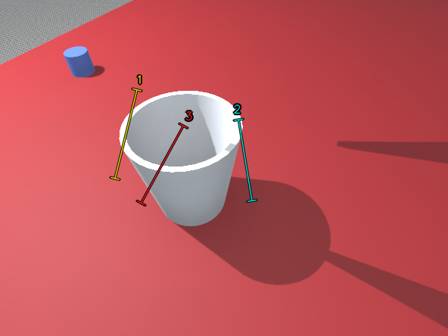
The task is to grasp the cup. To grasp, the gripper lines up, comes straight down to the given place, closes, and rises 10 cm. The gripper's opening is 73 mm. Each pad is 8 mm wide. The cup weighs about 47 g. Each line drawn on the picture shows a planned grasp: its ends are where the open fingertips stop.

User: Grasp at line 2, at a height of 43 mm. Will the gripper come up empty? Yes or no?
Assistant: Yes
